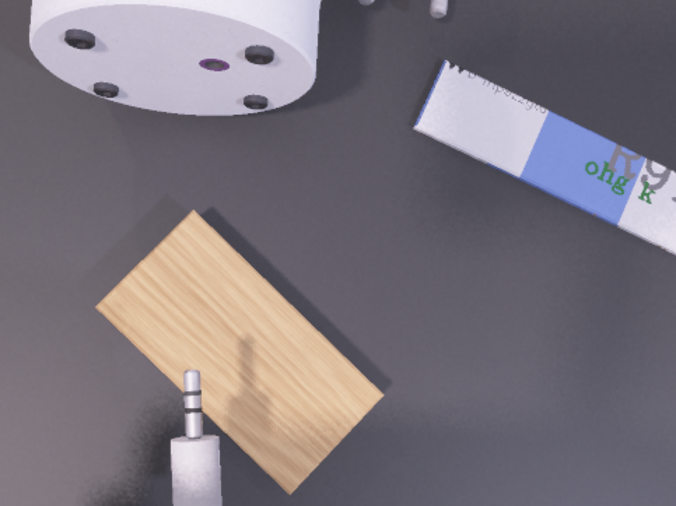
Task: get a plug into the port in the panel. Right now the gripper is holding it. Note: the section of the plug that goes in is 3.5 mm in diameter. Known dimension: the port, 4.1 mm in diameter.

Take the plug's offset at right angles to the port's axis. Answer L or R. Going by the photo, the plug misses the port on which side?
L
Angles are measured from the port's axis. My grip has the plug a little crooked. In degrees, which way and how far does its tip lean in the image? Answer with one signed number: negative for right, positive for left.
6°
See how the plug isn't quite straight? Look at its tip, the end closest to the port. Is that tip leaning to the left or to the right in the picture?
Left
